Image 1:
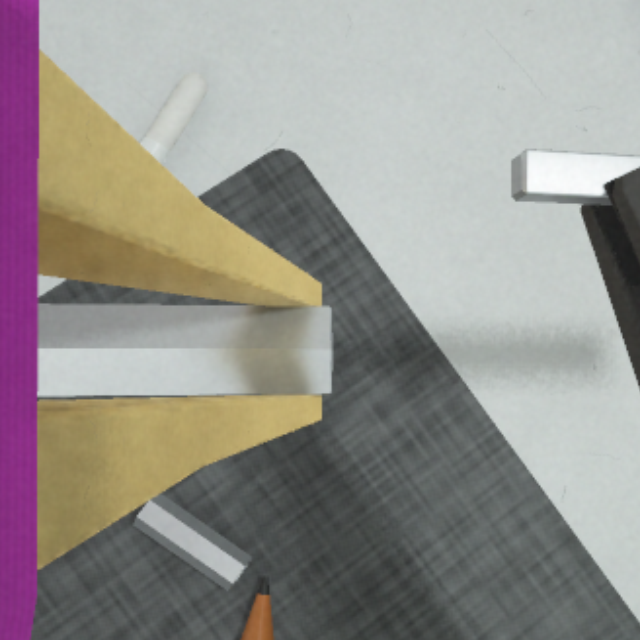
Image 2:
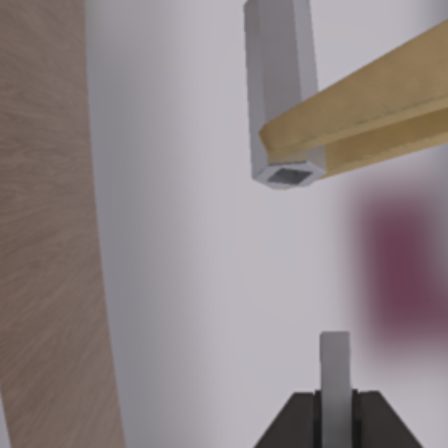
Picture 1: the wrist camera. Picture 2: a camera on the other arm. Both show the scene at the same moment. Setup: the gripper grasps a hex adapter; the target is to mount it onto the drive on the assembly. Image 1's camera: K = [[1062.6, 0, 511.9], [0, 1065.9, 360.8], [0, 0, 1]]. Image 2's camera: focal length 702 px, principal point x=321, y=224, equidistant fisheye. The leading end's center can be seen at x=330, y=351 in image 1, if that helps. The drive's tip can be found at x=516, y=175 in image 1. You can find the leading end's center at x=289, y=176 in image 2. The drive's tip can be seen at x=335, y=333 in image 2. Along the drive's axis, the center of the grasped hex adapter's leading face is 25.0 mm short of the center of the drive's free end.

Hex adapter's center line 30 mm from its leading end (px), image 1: x=104, y=351
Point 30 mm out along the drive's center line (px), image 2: x=332, y=196
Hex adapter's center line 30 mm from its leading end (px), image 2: x=279, y=40

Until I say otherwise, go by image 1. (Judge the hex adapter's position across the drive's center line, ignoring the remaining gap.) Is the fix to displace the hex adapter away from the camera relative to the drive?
No

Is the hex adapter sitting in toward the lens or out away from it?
out
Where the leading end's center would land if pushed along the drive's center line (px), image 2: x=289, y=311
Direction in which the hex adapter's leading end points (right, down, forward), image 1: [0.98, 0.00, 0.21]

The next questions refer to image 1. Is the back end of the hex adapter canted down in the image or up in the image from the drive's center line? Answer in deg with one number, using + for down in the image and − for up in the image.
+1

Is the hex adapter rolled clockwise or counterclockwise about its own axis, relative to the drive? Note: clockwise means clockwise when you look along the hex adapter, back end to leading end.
Counterclockwise

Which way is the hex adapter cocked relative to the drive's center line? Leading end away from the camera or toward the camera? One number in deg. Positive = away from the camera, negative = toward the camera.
-4
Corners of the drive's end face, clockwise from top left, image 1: x=511, y=160, x=521, y=152, x=521, y=190, x=511, y=197
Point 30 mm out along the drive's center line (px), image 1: x=299, y=163
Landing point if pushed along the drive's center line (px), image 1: x=502, y=351

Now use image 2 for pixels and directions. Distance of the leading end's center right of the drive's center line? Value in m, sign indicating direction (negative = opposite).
-0.0085

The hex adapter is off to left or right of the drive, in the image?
Left
